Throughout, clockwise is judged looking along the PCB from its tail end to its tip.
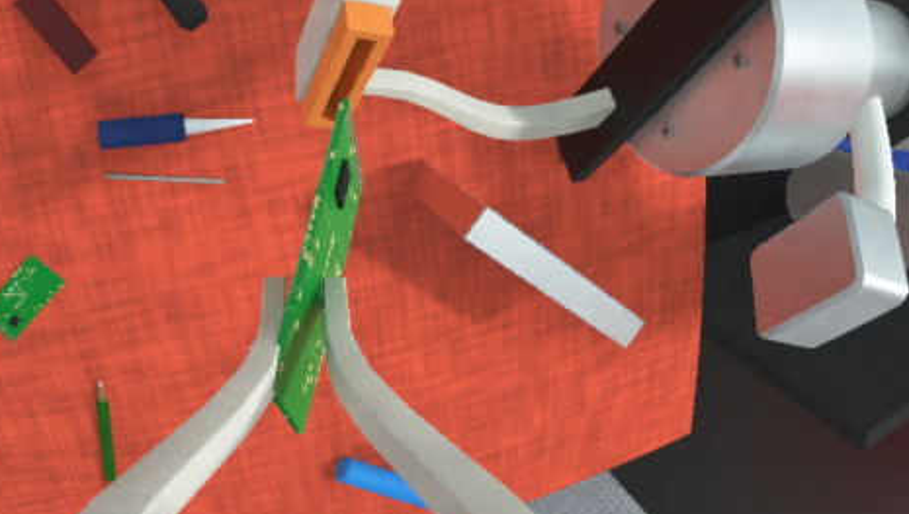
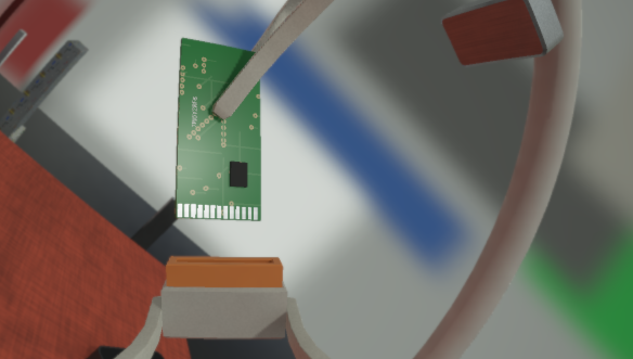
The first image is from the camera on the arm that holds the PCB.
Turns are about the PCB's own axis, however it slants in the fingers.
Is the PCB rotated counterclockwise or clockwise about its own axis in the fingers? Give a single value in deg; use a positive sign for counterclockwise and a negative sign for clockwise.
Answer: +9
